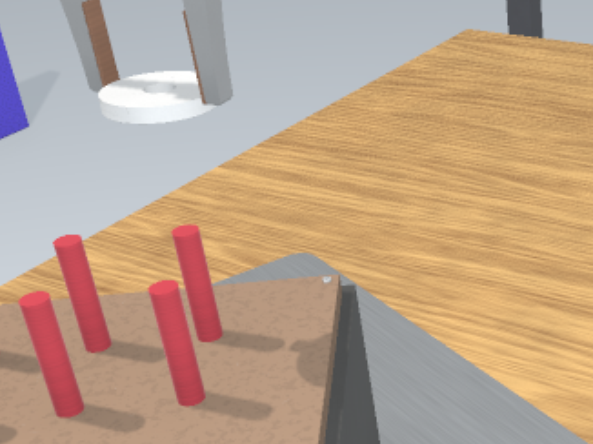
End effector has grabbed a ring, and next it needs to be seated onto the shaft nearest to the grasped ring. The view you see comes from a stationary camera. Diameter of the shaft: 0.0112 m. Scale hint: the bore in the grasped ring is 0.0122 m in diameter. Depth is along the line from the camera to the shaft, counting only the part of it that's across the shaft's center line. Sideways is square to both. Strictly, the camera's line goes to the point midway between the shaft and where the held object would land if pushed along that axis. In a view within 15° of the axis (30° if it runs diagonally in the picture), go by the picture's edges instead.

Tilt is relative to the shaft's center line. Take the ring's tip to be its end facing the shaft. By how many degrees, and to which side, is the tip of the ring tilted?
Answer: 3° to the left
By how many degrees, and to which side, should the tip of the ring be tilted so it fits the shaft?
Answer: 3° to the right
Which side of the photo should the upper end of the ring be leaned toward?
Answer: The left.
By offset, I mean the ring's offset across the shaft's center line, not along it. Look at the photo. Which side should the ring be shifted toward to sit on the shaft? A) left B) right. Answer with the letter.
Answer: A
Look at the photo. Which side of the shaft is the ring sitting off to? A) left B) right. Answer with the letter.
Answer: B
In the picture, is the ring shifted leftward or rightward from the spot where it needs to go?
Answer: It's shifted rightward.
